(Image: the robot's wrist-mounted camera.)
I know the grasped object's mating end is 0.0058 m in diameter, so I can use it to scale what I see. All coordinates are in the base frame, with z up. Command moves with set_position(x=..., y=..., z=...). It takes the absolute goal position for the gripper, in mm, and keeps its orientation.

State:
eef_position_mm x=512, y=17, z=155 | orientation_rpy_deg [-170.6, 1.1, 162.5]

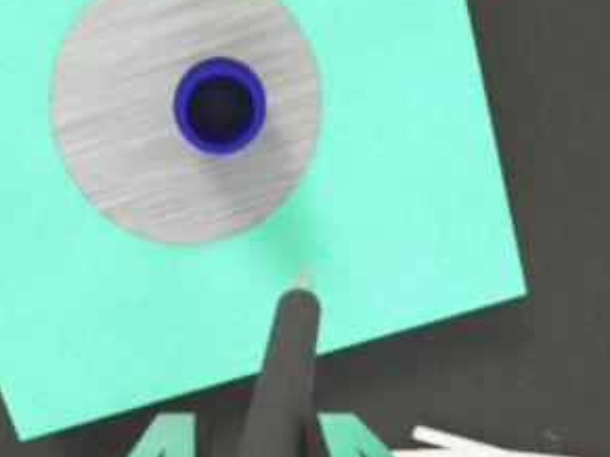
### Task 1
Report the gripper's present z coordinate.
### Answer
155
